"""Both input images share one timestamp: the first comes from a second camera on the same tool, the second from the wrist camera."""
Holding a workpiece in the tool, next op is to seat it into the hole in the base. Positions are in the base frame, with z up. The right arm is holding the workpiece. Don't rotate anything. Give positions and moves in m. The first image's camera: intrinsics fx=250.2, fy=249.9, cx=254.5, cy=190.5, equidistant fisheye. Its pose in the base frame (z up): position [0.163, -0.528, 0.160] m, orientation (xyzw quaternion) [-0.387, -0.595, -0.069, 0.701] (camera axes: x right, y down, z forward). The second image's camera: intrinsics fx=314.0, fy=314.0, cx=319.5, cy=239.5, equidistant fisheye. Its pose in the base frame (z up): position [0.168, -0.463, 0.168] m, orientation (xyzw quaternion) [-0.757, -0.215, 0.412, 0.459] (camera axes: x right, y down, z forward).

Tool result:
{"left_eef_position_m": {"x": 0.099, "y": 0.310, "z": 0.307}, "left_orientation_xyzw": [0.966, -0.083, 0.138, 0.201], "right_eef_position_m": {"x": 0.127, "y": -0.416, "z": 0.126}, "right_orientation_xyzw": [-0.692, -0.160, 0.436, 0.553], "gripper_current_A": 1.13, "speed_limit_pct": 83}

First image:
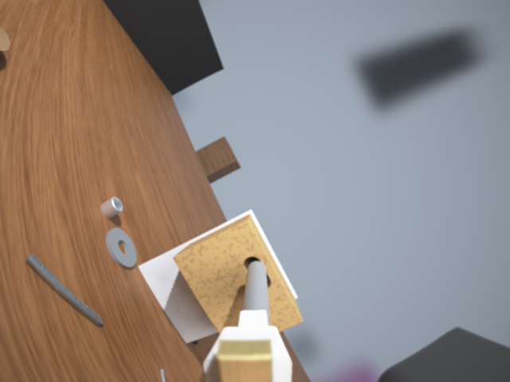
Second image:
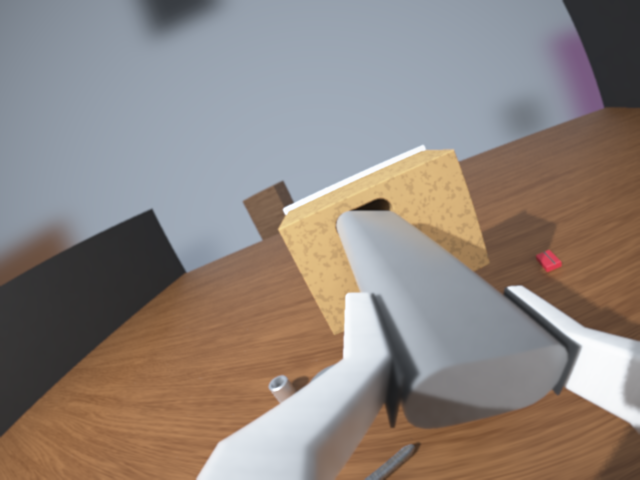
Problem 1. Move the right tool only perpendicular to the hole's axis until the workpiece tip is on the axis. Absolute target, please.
{"x": 0.127, "y": -0.416, "z": 0.126}
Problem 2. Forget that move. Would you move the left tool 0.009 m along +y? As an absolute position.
{"x": 0.099, "y": 0.319, "z": 0.307}
